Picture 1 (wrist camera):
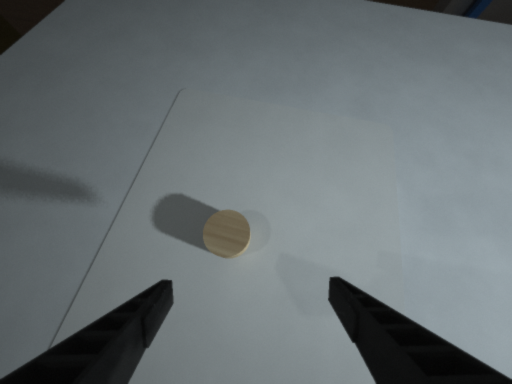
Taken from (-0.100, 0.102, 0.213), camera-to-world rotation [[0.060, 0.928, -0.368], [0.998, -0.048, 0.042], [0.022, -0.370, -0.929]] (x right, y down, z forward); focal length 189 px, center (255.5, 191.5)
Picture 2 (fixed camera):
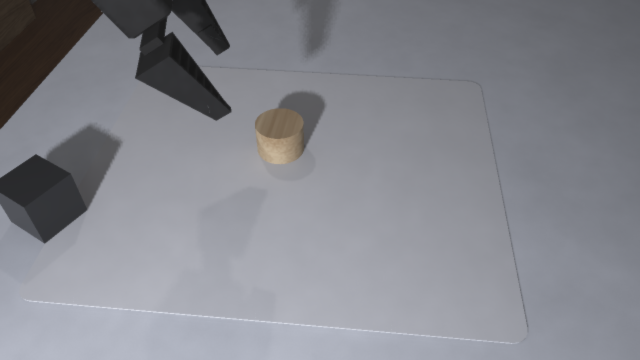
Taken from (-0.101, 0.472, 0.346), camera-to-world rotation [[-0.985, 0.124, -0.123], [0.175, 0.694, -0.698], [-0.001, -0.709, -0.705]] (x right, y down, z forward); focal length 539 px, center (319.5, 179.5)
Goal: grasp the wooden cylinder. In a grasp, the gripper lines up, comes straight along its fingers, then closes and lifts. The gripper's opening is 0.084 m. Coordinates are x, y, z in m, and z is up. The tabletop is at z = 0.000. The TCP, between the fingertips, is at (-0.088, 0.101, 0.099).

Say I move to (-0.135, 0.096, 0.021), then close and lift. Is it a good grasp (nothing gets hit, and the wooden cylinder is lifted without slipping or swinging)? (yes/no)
yes

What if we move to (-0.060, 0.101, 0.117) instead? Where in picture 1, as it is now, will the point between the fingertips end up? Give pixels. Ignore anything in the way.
(255, 375)

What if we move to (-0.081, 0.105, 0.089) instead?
(259, 301)
